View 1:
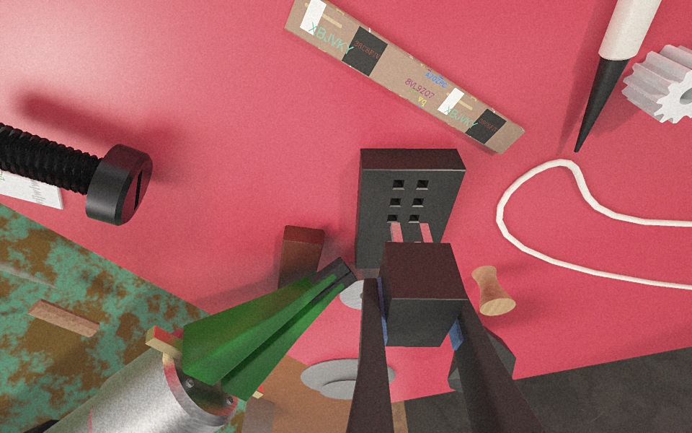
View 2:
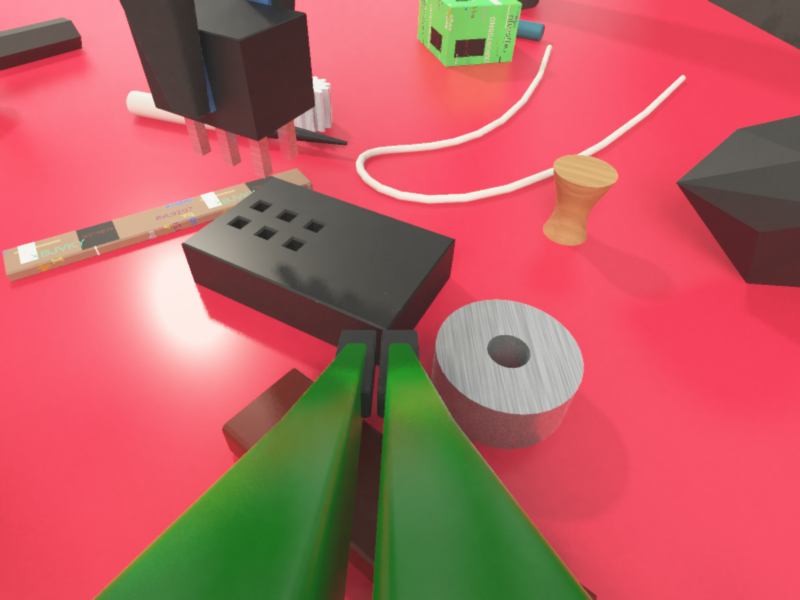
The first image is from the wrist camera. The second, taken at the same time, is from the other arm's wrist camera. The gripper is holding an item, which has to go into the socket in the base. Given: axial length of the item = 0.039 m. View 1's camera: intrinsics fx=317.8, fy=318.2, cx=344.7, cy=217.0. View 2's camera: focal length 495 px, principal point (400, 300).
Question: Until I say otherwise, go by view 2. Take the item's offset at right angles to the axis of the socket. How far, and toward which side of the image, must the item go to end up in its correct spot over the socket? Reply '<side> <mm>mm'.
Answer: right 5.6mm

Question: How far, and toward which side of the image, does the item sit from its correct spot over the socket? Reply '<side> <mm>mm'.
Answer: left 5.6mm

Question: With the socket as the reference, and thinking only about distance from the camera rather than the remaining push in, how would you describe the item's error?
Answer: Closer to the camera than the target

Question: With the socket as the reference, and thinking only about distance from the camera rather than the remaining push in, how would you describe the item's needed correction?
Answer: Further from the camera
